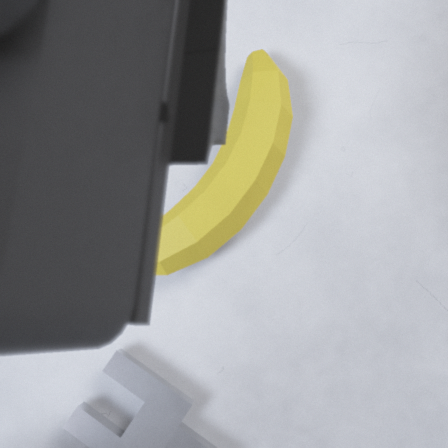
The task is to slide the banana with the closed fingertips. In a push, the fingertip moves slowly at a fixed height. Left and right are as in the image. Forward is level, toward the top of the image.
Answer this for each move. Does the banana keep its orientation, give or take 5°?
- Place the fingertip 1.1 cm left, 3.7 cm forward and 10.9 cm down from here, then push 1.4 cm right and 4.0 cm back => No.
